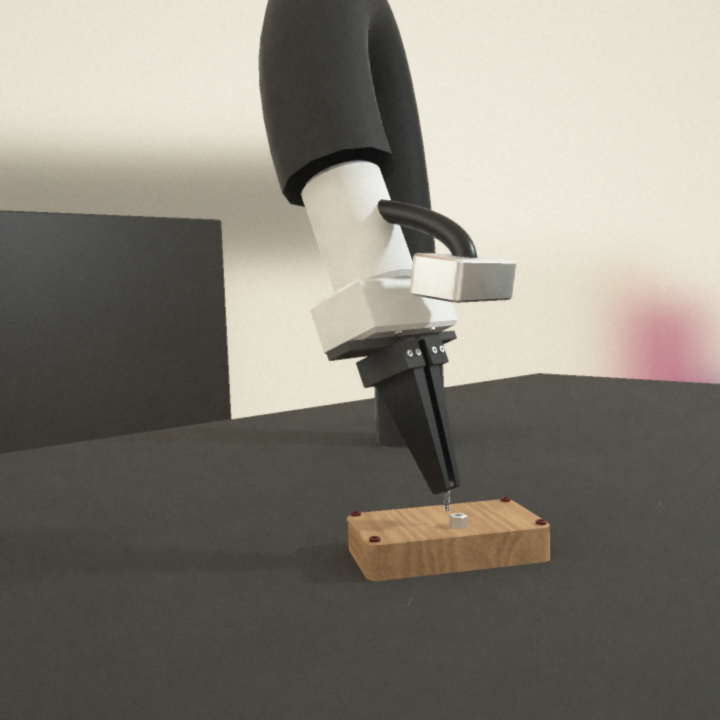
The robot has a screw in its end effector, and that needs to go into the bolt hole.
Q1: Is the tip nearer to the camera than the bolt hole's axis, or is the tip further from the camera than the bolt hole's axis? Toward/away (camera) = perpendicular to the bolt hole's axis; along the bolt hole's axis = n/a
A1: further
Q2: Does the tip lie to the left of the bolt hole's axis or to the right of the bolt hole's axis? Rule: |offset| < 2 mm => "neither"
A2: left
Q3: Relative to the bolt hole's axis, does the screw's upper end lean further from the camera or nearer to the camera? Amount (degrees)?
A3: Can't tell exactly from this view: probably between 35 degrees nearer and 7 degrees further. I'd look again from closer, or from another side.
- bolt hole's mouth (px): (457, 515)
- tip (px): (446, 510)
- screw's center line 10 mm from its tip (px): (447, 493)
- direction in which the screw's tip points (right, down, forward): [0.00, 0.99, 0.11]
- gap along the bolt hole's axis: 1.2 mm
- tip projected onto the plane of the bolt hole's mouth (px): (446, 512)
